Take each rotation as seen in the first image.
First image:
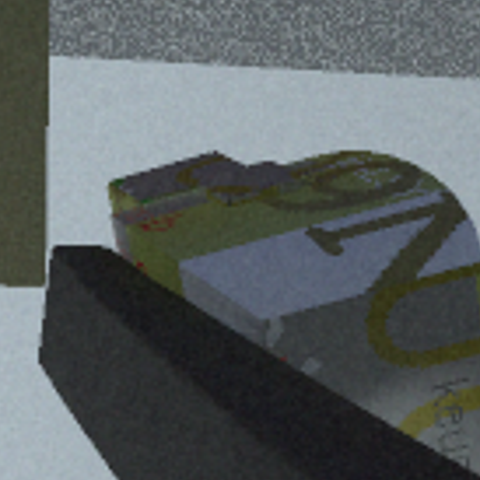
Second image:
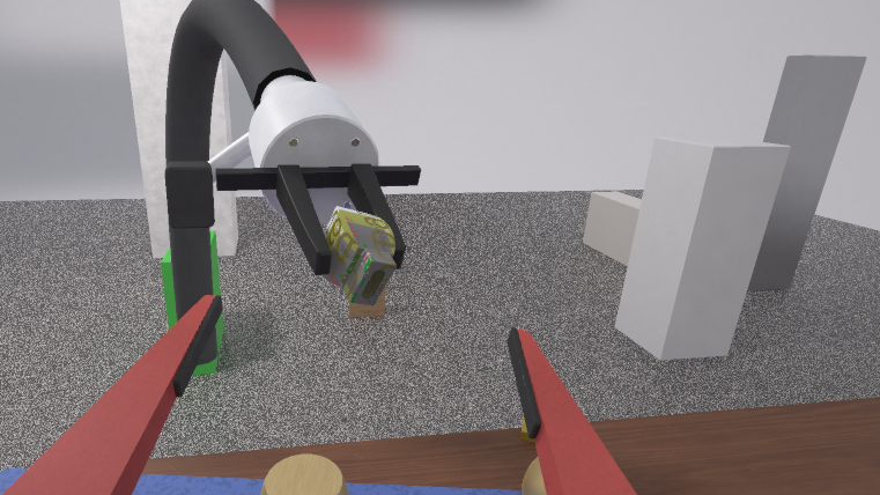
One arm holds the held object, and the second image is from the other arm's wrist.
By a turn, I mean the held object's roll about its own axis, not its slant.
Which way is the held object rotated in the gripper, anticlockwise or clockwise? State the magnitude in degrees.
18° anticlockwise
